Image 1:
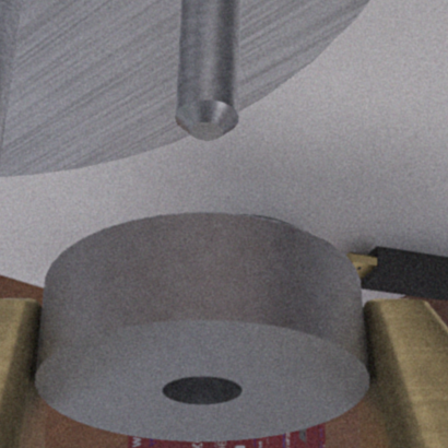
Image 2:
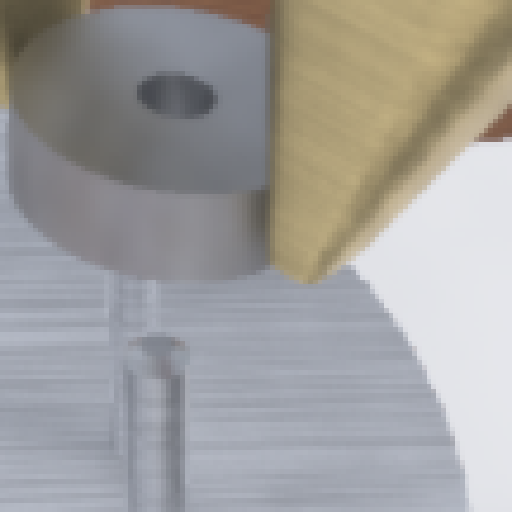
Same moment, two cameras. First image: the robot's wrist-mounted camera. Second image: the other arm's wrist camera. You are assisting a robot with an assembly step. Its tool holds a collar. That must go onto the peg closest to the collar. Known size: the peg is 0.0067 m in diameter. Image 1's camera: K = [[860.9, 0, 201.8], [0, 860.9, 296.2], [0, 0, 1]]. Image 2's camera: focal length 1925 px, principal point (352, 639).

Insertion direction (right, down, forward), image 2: [-0.08, 0.63, 0.77]
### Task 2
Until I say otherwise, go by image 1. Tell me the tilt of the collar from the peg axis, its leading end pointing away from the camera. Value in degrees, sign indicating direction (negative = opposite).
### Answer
5
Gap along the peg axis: 19 mm
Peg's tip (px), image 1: (206, 131)
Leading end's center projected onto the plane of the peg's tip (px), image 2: (167, 338)
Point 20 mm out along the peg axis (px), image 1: (200, 310)
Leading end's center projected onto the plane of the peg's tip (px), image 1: (208, 124)
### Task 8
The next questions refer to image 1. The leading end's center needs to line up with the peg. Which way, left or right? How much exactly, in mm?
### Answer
0 mm
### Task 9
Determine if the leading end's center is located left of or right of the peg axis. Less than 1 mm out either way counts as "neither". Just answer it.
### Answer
neither
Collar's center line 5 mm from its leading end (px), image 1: (202, 343)
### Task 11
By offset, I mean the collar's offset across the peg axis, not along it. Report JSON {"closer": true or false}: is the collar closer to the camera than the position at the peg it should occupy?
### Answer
{"closer": true}
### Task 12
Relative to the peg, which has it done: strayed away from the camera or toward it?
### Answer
toward
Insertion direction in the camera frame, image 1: [0.03, -0.93, 0.38]
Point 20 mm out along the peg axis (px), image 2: (156, 183)
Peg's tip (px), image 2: (157, 345)
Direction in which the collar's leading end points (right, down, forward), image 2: [-0.15, 0.66, 0.73]
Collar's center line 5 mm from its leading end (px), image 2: (172, 139)
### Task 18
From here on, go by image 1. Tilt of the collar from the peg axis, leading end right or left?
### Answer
Left
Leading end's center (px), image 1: (202, 295)
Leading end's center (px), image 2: (168, 185)
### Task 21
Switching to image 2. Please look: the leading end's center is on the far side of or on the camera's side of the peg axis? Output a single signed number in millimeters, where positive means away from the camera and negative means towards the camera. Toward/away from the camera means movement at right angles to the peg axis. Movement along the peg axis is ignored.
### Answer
1
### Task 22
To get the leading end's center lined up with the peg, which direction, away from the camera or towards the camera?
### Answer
Towards
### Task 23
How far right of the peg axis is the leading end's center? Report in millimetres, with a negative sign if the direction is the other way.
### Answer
1
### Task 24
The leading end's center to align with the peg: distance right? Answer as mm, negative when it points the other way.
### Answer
-1
